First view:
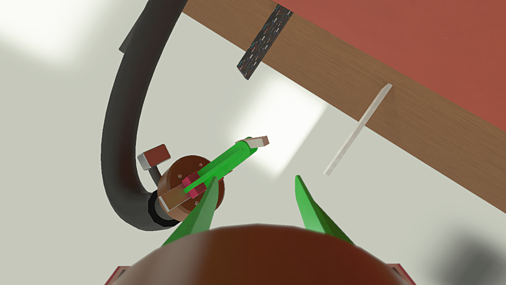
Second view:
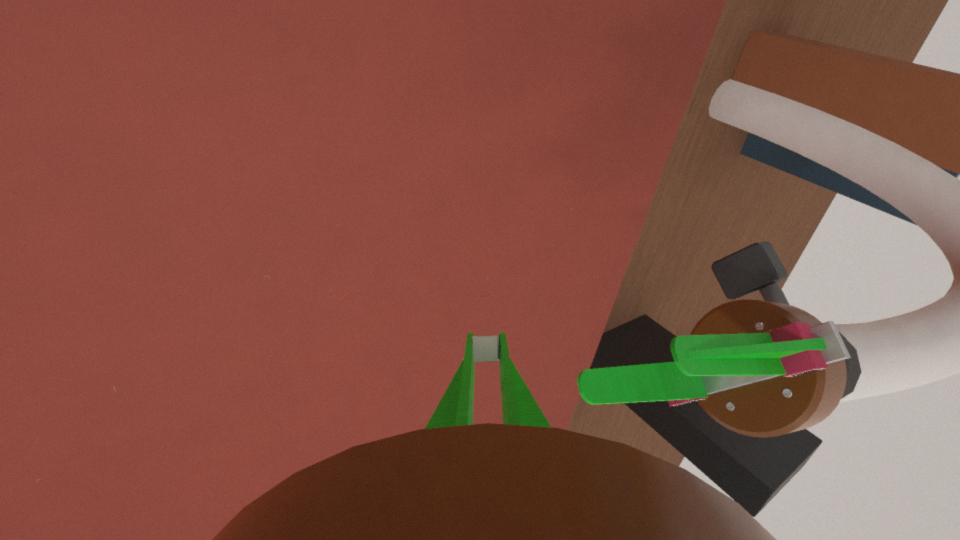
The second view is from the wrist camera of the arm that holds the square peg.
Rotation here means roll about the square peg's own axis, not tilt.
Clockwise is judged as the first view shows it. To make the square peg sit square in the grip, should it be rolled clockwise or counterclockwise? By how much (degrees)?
counterclockwise, 1 degree
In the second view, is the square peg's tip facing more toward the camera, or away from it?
away
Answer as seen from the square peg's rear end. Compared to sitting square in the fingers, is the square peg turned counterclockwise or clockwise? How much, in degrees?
counterclockwise, 1 degree
